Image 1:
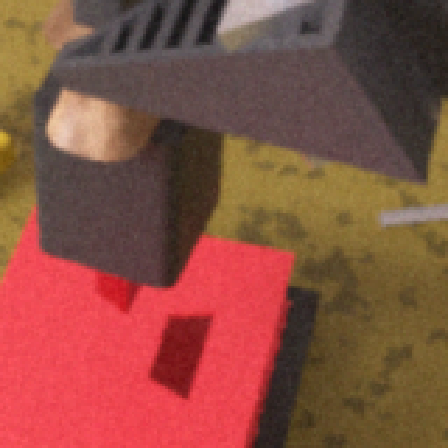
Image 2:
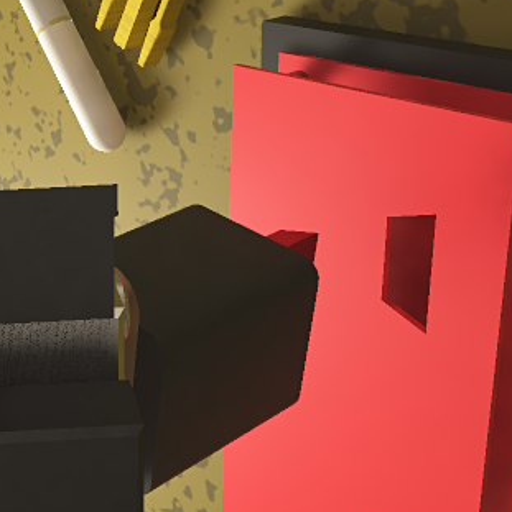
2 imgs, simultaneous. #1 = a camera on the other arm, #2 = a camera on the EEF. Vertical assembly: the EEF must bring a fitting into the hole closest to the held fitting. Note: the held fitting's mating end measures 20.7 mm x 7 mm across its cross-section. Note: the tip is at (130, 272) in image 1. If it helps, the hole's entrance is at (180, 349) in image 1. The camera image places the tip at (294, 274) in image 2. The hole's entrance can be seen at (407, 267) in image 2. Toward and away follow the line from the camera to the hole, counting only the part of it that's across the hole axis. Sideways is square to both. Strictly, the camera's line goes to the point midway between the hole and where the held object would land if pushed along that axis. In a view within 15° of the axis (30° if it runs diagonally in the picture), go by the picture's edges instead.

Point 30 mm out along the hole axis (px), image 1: (183, 246)
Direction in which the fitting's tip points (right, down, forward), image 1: [0.05, 0.71, 0.71]
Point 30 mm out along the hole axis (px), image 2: (305, 322)
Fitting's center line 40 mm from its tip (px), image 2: (136, 354)
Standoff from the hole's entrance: 18.7 mm
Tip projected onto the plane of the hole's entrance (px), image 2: (355, 244)
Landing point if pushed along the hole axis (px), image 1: (130, 335)
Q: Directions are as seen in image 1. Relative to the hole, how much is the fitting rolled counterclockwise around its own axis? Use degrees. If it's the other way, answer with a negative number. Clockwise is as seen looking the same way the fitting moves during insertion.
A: -6
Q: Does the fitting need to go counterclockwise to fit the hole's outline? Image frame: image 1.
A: Yes
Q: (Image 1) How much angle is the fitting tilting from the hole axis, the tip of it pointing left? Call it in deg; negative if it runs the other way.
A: 1
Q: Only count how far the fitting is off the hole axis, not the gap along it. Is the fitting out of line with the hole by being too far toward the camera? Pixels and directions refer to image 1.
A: No
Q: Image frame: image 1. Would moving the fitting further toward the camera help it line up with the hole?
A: Yes
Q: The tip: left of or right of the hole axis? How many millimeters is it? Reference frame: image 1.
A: Left, 9.8 mm
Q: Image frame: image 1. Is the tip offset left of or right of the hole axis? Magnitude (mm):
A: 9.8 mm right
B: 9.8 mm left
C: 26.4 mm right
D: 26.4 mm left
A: B
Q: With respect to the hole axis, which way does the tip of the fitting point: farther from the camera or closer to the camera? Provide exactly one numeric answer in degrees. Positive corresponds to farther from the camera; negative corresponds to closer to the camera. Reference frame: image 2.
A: 0
